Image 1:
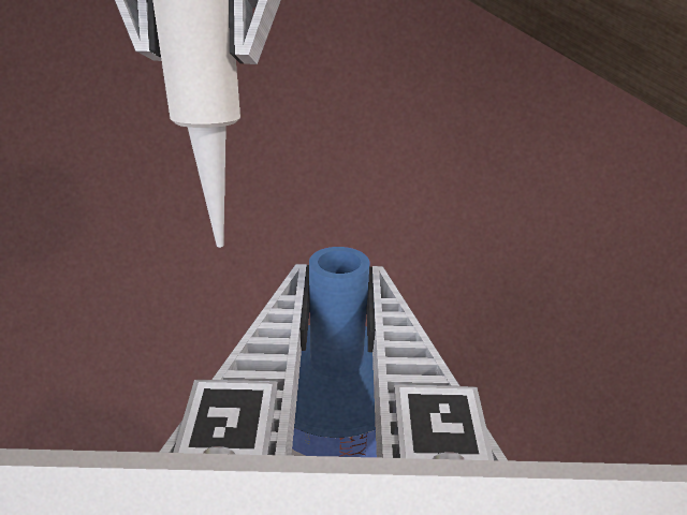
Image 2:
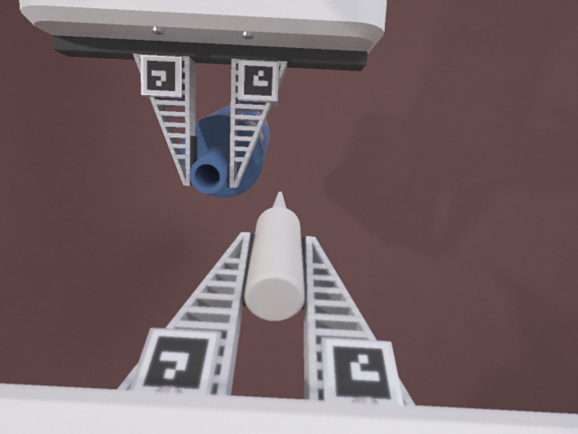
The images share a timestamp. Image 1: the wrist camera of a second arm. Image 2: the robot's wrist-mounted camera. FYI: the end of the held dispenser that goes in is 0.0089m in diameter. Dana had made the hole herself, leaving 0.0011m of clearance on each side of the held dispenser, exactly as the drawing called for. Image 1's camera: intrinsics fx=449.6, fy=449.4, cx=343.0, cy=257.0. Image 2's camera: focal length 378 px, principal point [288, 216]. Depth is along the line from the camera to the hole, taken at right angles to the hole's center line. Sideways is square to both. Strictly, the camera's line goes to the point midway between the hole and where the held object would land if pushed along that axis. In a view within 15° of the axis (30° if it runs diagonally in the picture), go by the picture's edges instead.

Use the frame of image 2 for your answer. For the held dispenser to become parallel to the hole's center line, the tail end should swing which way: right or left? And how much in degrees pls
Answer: 2 deg left
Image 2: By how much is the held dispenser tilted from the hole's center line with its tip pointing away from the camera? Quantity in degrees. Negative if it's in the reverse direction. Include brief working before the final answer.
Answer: Tip at [280, 193]
50 mm back along its center line: [277, 250]
If it were straight, that would be at [277, 240]
The difference has a component of 9.7 px away from the camera
At about 2.89 px/mm, that's 9.7 / 2.89 = 3.4 mm
Its tail end leans asin(3.4 / 50) = 4° that way, so its tip points towards the camera
Final answer: -4
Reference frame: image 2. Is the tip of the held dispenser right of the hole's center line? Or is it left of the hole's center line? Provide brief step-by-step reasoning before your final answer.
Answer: Tip at [280, 193], hole at [207, 176]
Gap along the axis ≈ 0.2 mm
Pushed straight in, it lands at [280, 193]
Its miss has a component of 73.9 px right
Scale that way ≈ 2.31 px/mm
Offset = 73.9 / 2.31 = 32.0 mm
Final answer: right
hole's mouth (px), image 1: [339, 261]
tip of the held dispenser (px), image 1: [220, 245]
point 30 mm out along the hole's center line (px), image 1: [342, 146]
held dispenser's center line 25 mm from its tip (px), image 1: [209, 152]
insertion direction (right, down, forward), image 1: [-0.03, 0.86, 0.52]
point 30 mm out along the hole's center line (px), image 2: [190, 197]
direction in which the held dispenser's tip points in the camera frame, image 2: [0.00, -0.42, 0.91]
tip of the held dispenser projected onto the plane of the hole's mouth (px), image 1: [220, 246]
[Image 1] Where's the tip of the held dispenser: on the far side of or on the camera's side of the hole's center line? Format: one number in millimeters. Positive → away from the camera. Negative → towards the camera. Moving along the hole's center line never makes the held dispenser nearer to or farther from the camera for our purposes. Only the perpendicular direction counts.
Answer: +11.1
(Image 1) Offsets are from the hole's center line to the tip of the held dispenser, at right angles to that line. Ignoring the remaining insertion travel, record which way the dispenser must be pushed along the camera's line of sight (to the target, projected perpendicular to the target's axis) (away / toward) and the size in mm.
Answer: Toward, 11.1 mm
